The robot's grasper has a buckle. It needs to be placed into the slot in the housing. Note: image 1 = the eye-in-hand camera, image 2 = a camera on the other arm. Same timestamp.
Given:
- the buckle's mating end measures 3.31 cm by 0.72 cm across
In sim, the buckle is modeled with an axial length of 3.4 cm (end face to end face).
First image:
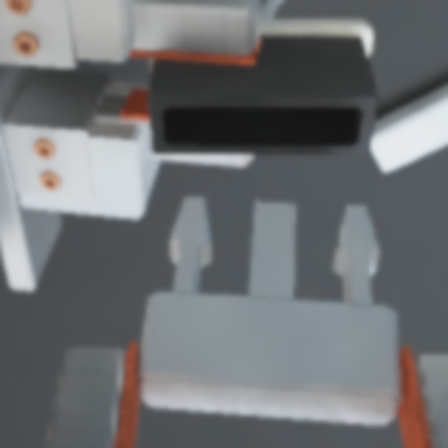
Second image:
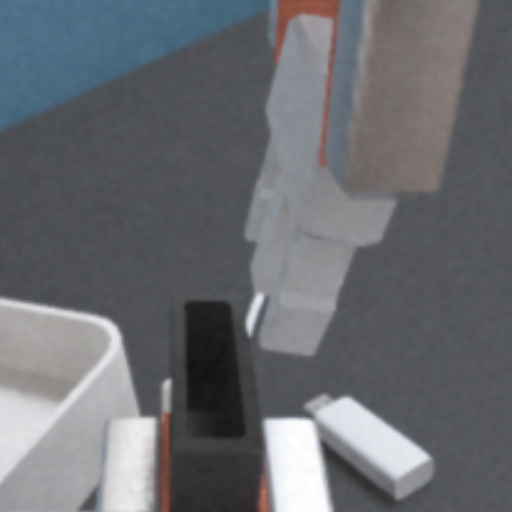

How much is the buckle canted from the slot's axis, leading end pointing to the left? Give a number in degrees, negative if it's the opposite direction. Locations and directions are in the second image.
10
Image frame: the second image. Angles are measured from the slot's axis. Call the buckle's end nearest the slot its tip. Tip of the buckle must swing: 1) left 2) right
2
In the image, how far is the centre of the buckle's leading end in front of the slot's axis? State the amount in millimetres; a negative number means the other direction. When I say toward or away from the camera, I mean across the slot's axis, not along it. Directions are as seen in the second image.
-3
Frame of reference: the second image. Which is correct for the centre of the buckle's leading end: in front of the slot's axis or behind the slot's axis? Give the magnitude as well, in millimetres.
Behind, 3 mm
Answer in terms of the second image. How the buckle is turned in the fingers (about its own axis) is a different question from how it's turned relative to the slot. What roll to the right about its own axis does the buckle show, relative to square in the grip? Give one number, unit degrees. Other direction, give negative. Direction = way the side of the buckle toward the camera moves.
0
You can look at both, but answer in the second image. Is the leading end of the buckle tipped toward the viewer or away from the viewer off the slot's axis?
Away
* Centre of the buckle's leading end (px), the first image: (274, 214)
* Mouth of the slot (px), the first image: (261, 127)
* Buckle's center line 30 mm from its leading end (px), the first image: (267, 376)
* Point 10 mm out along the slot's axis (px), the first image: (263, 162)
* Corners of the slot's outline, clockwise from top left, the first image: (161, 107), (363, 107), (358, 146), (164, 145)
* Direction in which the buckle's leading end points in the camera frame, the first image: [0.11, -0.77, 0.62]
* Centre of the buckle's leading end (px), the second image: (275, 285)
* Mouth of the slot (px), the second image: (211, 360)
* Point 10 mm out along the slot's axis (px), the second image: (214, 307)
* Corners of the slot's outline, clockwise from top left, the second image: (184, 300), (230, 300), (247, 439), (187, 438)
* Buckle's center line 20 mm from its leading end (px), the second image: (315, 164)
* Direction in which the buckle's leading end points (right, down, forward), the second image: [-0.15, 0.79, 0.59]
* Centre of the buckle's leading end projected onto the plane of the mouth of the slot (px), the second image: (269, 353)
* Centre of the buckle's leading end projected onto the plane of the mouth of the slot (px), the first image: (271, 168)
